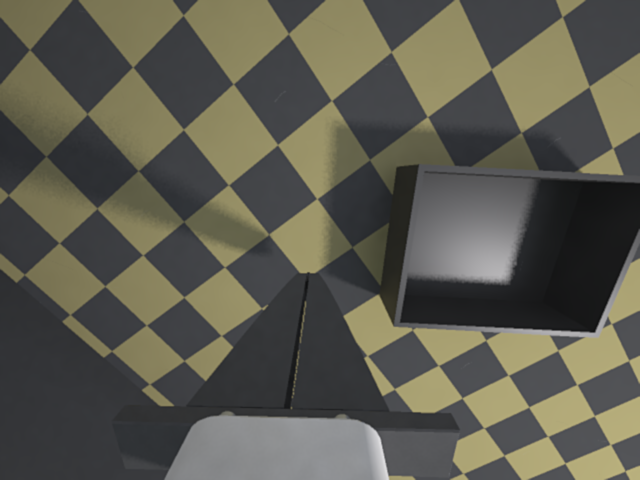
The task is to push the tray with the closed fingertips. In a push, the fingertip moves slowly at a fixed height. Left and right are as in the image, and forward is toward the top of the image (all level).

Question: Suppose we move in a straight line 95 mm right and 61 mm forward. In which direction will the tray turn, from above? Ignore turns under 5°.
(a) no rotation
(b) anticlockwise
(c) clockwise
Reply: c

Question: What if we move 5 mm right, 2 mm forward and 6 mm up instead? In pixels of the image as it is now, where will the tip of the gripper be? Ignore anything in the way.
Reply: (313, 283)

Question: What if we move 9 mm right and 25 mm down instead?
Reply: (320, 269)

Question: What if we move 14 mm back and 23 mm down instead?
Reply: (310, 285)
